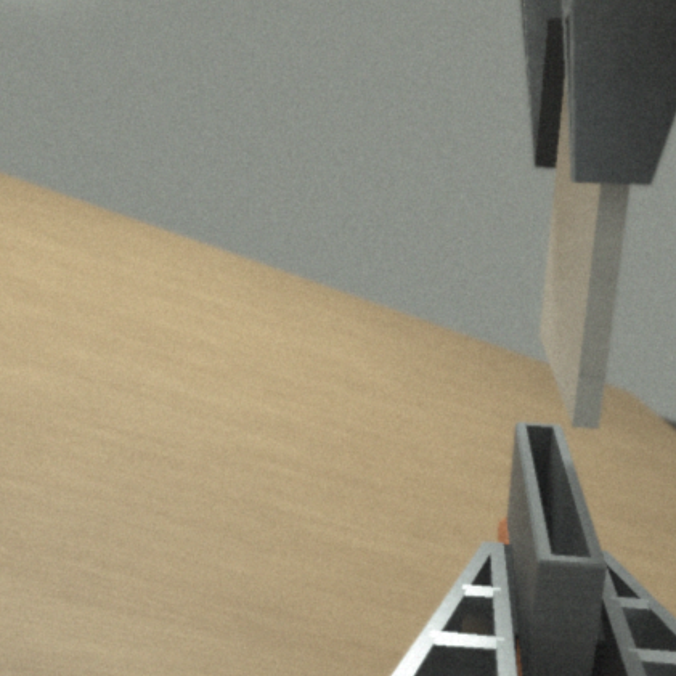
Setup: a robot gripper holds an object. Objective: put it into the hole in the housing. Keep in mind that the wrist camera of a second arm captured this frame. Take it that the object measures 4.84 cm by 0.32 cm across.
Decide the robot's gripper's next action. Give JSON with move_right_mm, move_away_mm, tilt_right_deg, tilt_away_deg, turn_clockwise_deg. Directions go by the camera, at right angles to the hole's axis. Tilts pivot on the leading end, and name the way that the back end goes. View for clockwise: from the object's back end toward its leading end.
{"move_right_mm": 0.0, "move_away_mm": 0.0, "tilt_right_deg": 0, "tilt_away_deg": 0, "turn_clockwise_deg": 0}
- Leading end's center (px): x=563, y=374
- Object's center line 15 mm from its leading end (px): x=574, y=272
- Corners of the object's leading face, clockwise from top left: x=539, y=337, x=557, y=338, x=599, y=429, x=572, y=428
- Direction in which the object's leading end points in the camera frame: [-0.03, 0.94, 0.34]
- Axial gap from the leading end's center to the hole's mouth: 17 mm
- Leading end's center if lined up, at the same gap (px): x=563, y=374
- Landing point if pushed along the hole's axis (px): x=552, y=478
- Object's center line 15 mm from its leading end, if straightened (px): x=574, y=272
